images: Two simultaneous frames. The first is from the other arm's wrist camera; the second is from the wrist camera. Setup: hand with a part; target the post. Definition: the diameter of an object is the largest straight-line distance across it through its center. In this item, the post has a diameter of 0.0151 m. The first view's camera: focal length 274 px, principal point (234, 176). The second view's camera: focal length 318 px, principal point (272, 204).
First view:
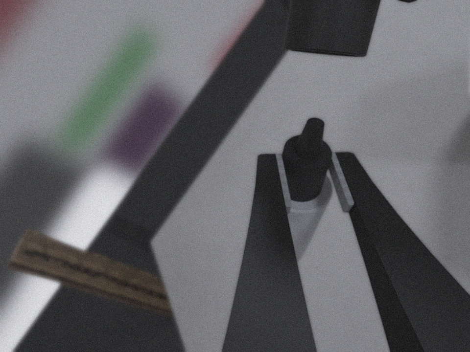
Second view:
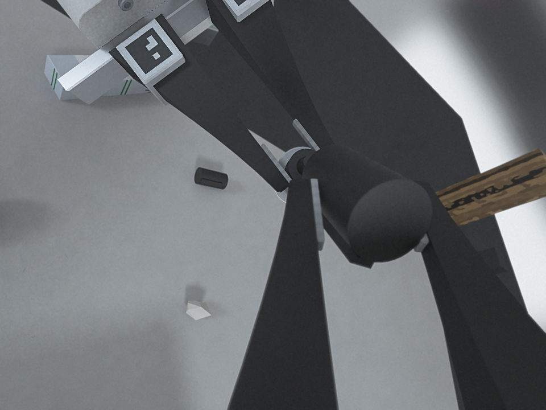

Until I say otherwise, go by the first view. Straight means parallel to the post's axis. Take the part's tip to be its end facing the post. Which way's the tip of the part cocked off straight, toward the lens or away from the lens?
Toward
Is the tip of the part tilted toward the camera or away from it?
toward
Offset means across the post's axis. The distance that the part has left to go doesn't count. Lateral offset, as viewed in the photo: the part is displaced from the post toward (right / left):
Left
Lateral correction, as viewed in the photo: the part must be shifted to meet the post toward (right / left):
Right
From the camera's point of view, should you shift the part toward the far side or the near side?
The near side
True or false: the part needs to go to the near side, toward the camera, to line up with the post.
True
